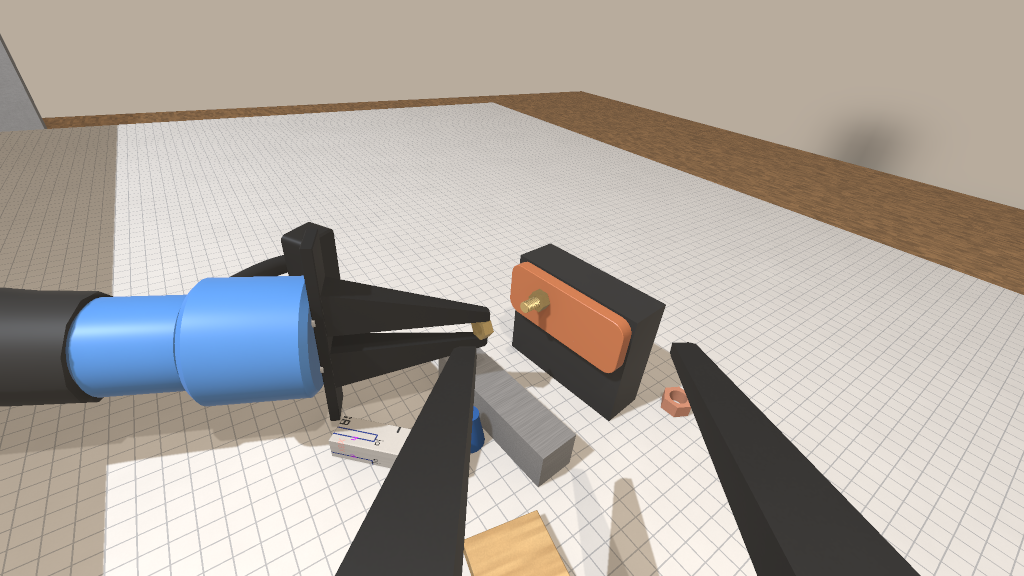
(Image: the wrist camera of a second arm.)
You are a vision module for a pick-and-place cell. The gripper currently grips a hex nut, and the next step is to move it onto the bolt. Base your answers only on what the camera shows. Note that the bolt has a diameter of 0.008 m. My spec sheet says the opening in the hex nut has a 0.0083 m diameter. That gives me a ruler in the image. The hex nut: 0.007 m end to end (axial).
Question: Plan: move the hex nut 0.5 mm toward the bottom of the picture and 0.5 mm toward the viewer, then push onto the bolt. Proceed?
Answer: Yes. It's already straight, so go ahead.
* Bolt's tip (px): (523, 307)
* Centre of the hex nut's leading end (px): (486, 325)
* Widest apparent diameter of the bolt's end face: 11 px
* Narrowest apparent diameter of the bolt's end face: 7 px
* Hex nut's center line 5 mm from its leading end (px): (480, 328)
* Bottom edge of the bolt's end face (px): (526, 313)
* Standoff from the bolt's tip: 31.6 mm
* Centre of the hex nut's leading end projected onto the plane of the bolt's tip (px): (523, 307)
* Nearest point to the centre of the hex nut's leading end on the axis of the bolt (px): (487, 325)
